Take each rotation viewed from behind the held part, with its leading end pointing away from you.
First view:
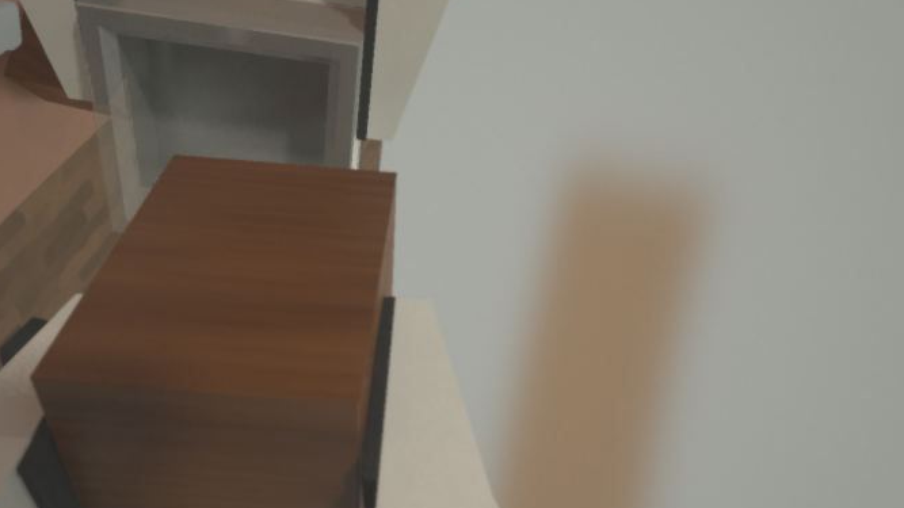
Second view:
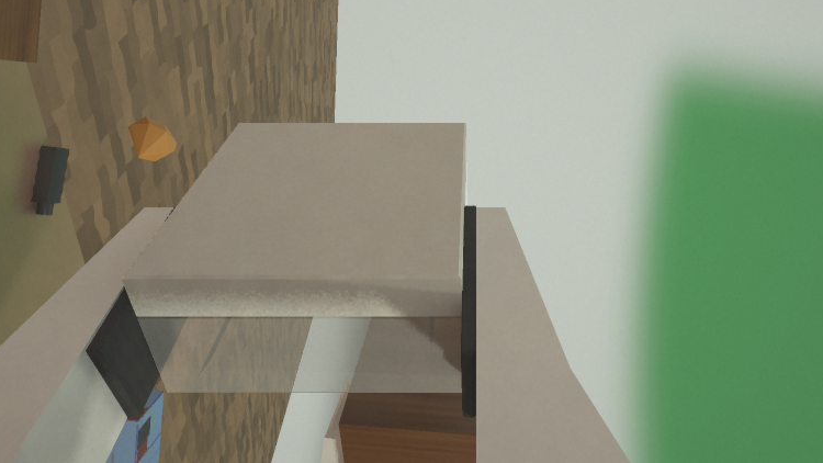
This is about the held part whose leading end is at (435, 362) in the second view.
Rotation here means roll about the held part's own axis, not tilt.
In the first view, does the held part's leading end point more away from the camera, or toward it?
away
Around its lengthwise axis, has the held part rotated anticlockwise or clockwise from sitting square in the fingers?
clockwise
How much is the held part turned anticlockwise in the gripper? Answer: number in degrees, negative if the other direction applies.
-3
